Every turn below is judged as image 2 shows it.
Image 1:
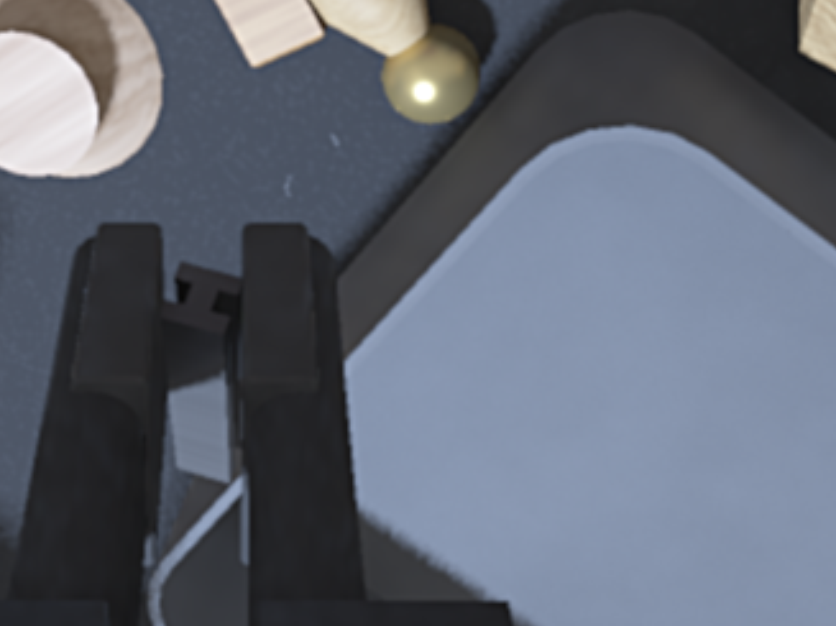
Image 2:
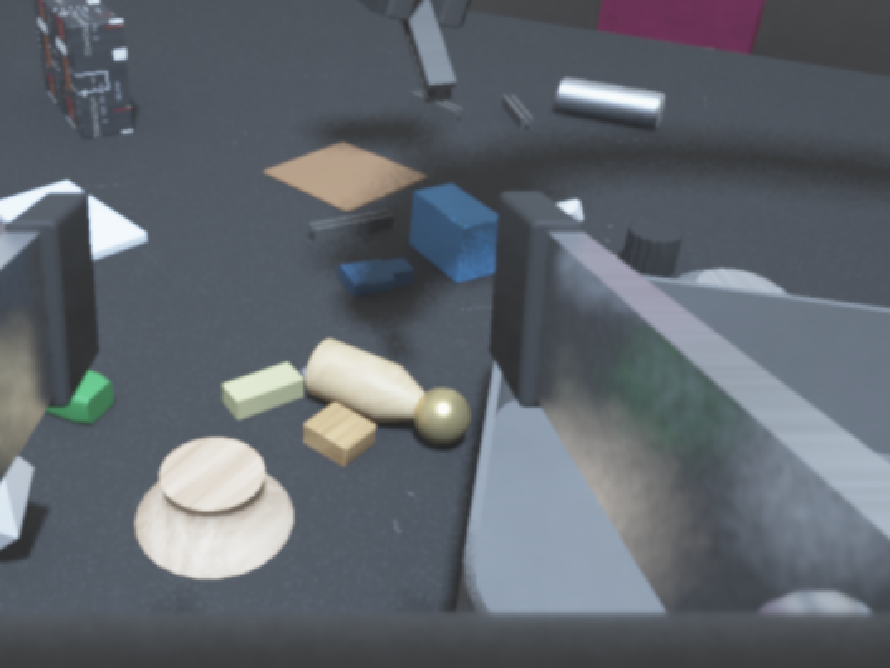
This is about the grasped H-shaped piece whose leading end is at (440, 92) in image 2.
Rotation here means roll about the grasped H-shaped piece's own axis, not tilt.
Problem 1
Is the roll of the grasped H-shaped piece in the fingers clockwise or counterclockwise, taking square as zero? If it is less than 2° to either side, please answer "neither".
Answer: counterclockwise
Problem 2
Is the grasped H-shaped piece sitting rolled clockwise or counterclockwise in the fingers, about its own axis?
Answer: counterclockwise
